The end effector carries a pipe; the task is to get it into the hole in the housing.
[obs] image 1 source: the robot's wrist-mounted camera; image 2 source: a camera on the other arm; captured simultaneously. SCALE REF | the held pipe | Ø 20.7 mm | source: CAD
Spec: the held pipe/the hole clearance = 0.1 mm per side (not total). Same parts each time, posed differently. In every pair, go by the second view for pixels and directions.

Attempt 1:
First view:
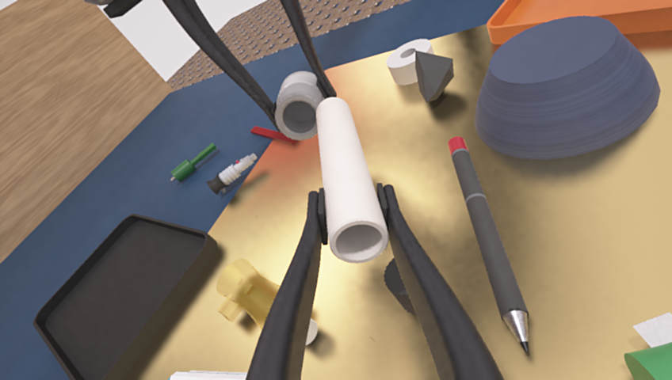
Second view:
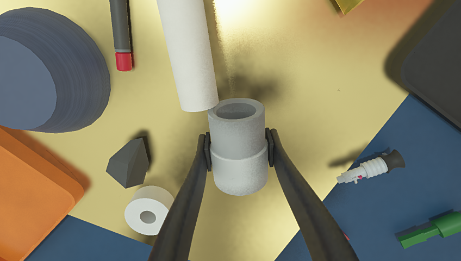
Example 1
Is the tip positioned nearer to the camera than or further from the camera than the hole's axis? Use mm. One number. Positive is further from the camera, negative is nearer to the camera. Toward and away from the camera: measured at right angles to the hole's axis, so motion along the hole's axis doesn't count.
9

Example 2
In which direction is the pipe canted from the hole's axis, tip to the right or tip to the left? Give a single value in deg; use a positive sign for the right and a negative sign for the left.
2

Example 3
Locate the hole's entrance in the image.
(235, 108)

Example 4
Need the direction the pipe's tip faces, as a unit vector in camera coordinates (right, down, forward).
[0.12, 0.88, 0.45]

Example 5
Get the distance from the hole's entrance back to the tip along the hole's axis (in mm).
1 mm

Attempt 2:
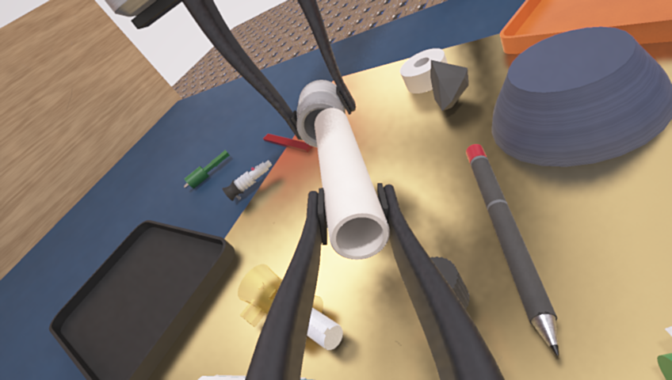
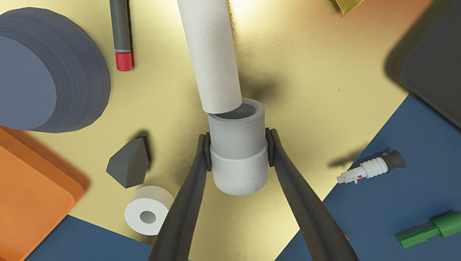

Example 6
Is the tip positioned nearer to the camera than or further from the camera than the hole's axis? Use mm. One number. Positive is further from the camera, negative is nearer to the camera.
2

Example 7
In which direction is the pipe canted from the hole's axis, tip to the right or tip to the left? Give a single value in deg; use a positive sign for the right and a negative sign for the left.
5

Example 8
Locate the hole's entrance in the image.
(235, 108)

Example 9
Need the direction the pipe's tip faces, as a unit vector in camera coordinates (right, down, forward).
[0.16, 0.86, 0.49]

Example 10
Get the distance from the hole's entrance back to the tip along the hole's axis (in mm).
2 mm

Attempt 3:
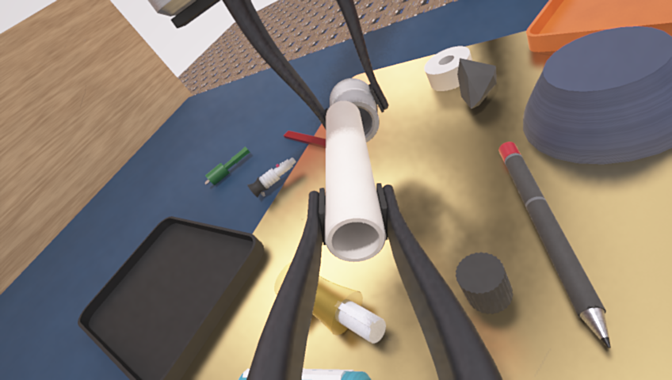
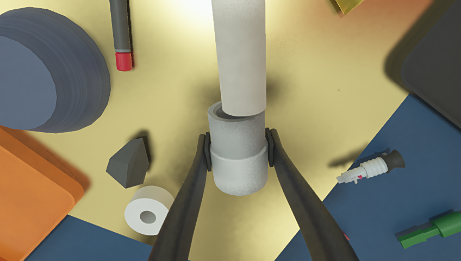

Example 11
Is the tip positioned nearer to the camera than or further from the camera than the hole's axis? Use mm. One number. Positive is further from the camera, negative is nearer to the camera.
-10

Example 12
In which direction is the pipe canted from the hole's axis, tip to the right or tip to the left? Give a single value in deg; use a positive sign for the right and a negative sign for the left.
0

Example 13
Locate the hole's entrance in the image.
(235, 108)

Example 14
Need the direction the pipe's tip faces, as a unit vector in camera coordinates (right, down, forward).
[0.08, 0.86, 0.50]

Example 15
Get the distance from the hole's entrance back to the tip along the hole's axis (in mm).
5 mm

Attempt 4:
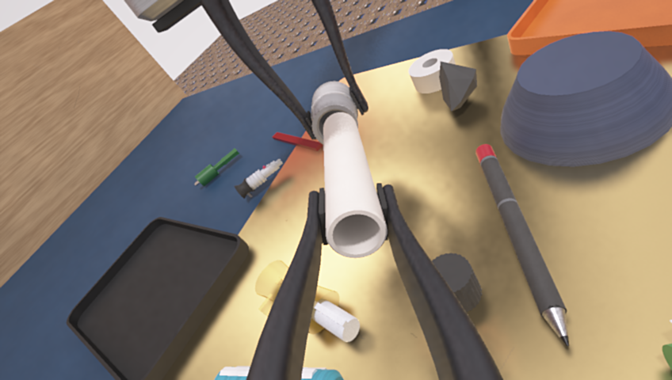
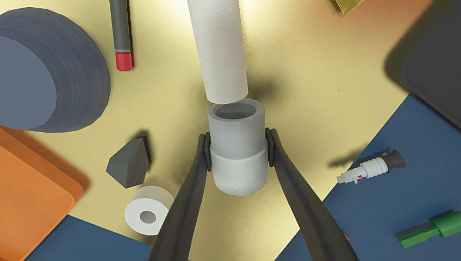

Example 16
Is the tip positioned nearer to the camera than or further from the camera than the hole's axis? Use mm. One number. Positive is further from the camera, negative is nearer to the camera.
0

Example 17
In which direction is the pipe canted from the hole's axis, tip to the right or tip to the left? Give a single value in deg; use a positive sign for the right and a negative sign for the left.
3

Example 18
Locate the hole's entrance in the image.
(235, 108)

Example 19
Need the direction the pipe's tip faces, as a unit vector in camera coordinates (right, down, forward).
[0.14, 0.82, 0.55]

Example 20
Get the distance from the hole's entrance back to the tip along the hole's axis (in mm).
9 mm

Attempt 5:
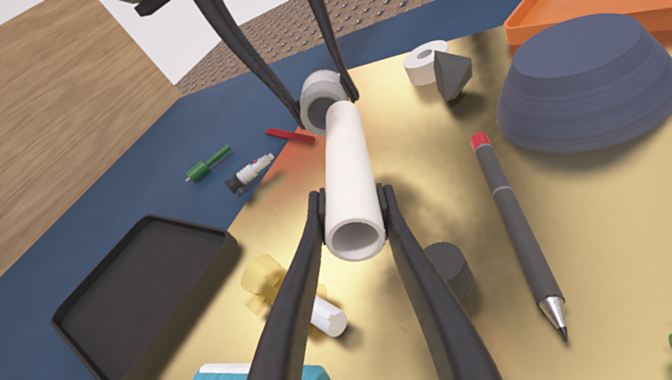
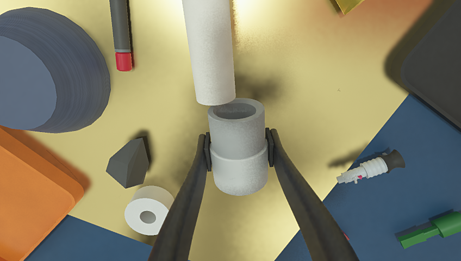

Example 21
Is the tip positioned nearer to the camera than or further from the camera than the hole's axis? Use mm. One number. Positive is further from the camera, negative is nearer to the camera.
6

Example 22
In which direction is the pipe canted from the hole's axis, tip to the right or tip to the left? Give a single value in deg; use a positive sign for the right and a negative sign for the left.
0

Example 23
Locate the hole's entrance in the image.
(235, 108)

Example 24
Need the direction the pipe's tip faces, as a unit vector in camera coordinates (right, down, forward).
[0.07, 0.87, 0.49]

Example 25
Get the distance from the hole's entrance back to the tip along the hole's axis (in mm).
5 mm

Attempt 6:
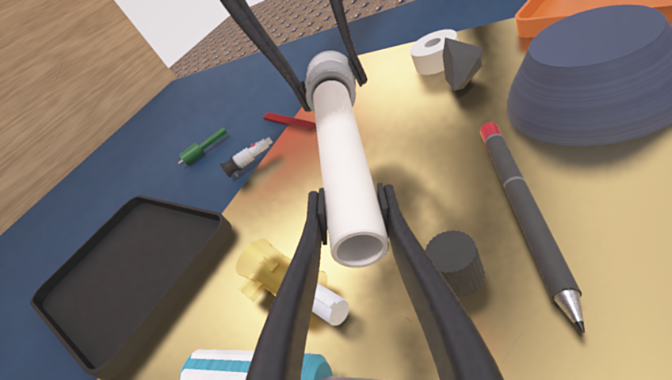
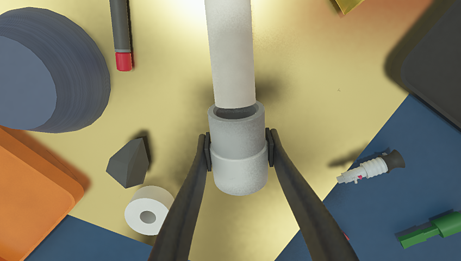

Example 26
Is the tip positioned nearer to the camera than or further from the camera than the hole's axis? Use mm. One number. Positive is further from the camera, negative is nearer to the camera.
0

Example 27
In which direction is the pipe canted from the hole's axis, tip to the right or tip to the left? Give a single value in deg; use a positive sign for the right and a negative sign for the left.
0

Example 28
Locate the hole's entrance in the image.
(235, 108)

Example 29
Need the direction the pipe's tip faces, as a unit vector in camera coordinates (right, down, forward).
[0.08, 0.94, 0.34]

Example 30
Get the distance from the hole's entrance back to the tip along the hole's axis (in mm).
3 mm
